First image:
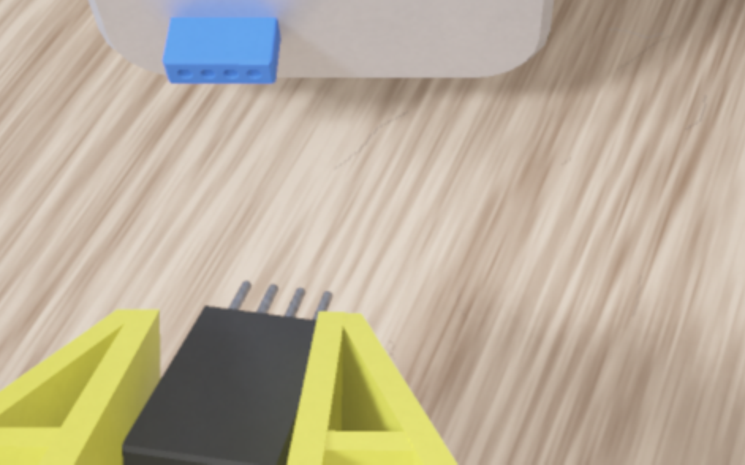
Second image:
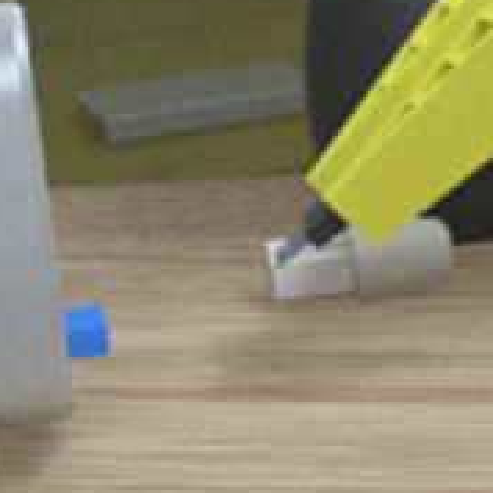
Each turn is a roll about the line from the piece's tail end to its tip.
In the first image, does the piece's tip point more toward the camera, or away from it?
away
